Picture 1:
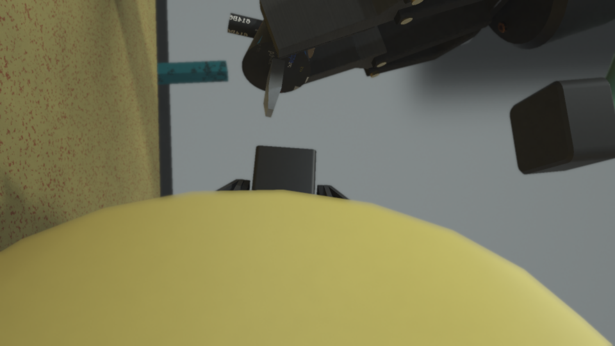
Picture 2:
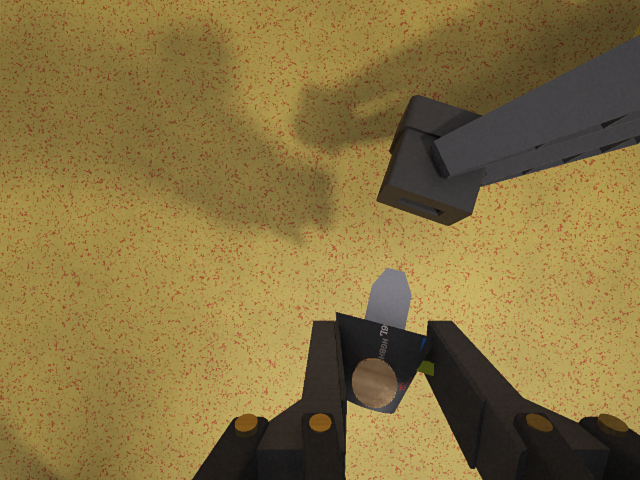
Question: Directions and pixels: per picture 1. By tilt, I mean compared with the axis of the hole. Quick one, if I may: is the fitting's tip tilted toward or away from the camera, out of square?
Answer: Away
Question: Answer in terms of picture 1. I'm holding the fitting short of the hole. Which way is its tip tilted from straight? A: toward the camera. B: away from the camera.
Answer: B
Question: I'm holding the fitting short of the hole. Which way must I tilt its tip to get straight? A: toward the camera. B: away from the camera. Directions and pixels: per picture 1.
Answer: A
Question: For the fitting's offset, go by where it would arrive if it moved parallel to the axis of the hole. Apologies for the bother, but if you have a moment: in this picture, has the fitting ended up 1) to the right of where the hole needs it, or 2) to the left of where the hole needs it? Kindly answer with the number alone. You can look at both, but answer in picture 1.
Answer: 2
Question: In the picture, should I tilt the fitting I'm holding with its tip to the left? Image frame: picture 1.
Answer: No
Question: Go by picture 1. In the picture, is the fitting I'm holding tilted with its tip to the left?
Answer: Yes
